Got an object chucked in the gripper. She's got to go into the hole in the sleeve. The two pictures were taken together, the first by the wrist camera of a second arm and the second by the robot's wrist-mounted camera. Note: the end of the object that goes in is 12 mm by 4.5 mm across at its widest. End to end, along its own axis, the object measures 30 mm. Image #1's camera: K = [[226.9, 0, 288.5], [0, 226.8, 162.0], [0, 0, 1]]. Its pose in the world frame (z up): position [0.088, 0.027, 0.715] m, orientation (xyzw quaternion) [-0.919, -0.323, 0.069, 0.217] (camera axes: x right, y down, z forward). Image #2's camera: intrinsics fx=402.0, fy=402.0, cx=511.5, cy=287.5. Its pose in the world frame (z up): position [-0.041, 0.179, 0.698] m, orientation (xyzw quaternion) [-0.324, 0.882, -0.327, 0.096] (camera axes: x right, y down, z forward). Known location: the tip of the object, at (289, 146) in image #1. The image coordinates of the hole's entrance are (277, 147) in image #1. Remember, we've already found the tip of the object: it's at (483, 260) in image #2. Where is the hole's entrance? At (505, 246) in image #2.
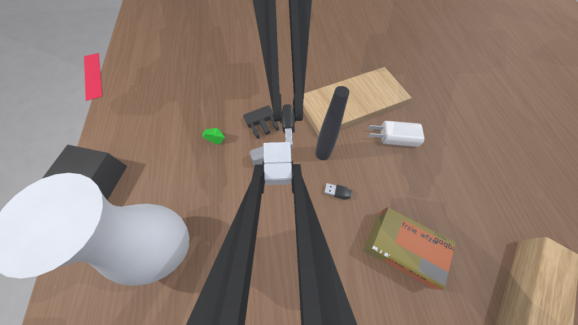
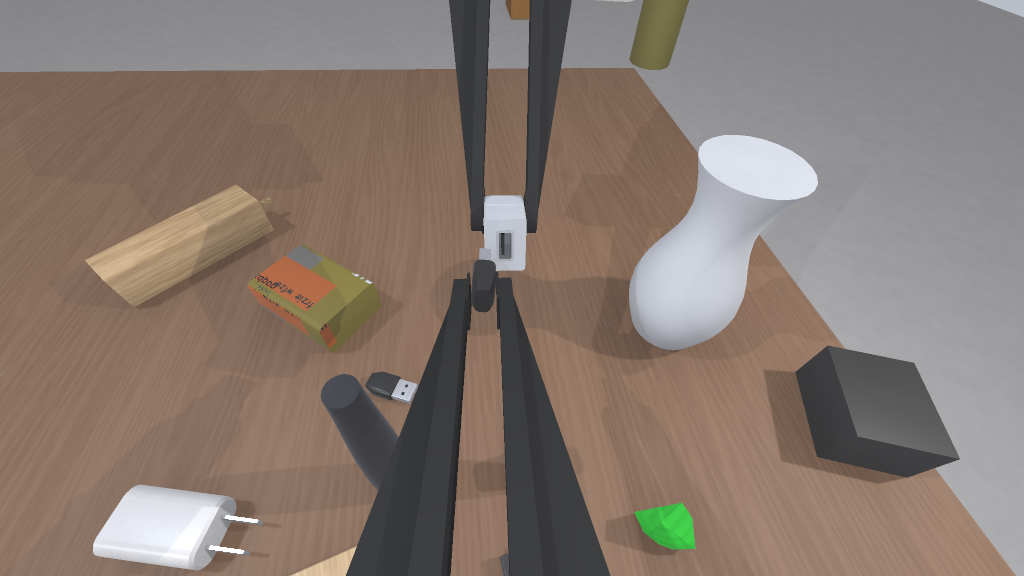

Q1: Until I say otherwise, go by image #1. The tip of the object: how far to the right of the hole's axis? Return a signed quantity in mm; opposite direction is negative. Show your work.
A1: Tip at (289, 146), hole at (277, 147)
Gap along the axis ≈ 2.3 mm
Pushed straight in, it lands at (289, 149)
Its miss has a component of 12.6 px to the right
Scale that way ≈ 1.42 px/mm
Offset = 12.6 / 1.42 = 8.9 mm
Answer: 8.9
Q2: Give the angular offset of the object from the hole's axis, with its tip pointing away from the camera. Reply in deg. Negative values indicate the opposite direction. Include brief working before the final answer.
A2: Tip at (289, 146)
20 mm back along its center line: (288, 120)
If it were straight, that would be at (288, 120)
The difference has a component of 0.7 px nearer to the camera
At about 0.54 px/mm, that's 0.7 / 0.54 = 1.3 mm
Its tail end leans asin(1.3 / 20) = 4° that way, so its tip points further from the camera
Answer: 4
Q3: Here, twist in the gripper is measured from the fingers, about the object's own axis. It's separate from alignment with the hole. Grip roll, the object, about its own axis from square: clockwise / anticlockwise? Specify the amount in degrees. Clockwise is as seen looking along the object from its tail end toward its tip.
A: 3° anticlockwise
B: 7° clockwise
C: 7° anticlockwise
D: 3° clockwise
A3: B
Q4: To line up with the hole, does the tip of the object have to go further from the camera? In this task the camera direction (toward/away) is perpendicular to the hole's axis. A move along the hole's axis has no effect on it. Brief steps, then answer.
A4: Image #1: tip at (289, 146), hole at (277, 147)
Image #2: tip at (483, 260), hole at (505, 246)
Let g be the gap along the axis, d the offset away from image #1's camera, and s the offset to the right in image #1
s ≈ 8.9 mm
In image #1 it looks 0.5 mm out along the axis: 0.96 g - 0.28 d + 0.01 s = 0.5
In image #2 it looks 5.6 mm out along the axis: 0.51 g + 0.86 d - 0.08 s = 5.6
Solving: g = 2.2 mm, d = 6.0 mm
Answer: No
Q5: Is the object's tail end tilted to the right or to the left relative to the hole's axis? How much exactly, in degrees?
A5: 0°
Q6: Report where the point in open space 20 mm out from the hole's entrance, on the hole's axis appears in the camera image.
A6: (276, 120)
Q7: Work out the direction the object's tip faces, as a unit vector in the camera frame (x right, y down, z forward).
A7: [0.05, 0.99, -0.15]
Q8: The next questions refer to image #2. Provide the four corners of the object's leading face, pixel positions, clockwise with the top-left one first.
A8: (479, 247), (490, 248), (488, 273), (477, 272)
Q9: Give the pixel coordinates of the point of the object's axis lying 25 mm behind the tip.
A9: (483, 293)
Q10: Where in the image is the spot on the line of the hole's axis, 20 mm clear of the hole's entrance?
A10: (506, 273)
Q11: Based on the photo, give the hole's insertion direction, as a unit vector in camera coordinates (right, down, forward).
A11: [-0.04, -0.60, 0.80]
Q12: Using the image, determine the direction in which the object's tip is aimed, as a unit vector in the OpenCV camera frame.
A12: [-0.05, -0.54, 0.84]
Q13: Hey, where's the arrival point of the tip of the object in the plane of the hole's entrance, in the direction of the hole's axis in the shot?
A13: (484, 257)
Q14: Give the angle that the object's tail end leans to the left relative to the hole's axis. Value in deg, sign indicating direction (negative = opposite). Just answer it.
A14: 0
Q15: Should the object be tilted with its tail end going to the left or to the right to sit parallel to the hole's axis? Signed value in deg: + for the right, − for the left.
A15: 0
